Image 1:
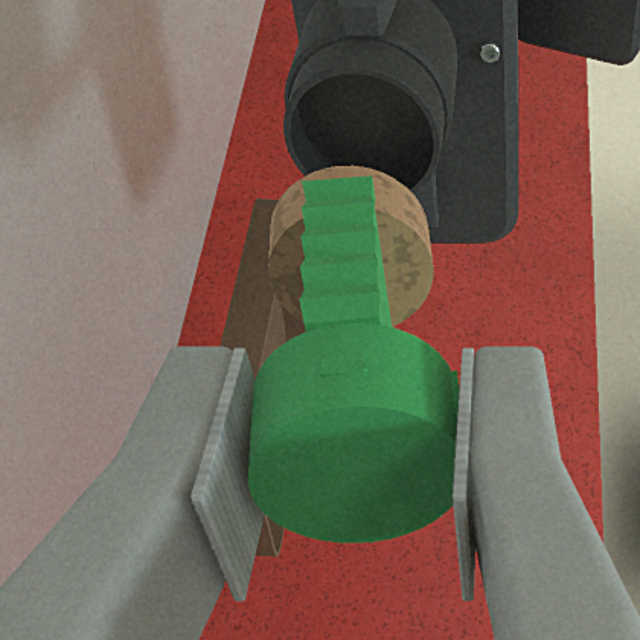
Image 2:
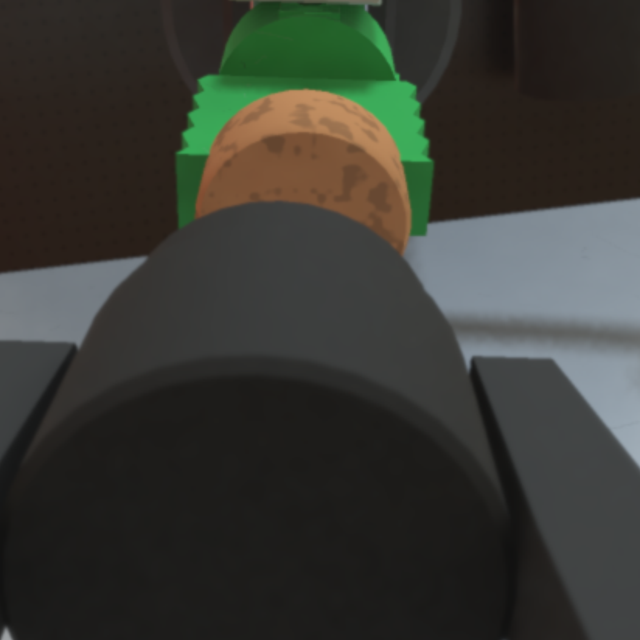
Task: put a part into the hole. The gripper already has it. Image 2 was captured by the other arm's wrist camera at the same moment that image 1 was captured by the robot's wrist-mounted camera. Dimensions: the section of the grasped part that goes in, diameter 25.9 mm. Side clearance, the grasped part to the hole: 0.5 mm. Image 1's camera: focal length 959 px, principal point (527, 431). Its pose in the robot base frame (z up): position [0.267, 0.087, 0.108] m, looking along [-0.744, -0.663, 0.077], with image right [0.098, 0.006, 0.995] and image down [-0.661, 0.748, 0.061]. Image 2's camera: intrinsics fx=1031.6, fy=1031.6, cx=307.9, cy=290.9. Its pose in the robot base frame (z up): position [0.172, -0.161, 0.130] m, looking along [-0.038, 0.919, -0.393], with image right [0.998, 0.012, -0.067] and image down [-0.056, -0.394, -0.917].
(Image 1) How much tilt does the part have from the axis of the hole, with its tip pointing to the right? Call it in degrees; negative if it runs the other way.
-8
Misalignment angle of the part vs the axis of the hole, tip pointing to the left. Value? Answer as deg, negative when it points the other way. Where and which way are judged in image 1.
8
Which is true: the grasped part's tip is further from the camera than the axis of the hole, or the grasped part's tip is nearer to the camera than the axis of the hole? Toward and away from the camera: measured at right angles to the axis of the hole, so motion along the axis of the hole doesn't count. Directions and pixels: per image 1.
nearer
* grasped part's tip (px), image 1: (350, 229)
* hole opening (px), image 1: (362, 140)
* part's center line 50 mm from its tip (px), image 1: (358, 456)
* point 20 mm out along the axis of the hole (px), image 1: (349, 202)
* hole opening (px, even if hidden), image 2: (277, 353)
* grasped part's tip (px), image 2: (302, 228)
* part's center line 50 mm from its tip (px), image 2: (307, 84)
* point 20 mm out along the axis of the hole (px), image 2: (284, 272)
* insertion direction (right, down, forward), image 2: [-0.01, 0.39, -0.92]
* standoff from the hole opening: 0.030 m
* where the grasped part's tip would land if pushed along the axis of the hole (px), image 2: (296, 337)
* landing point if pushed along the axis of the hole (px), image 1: (370, 132)
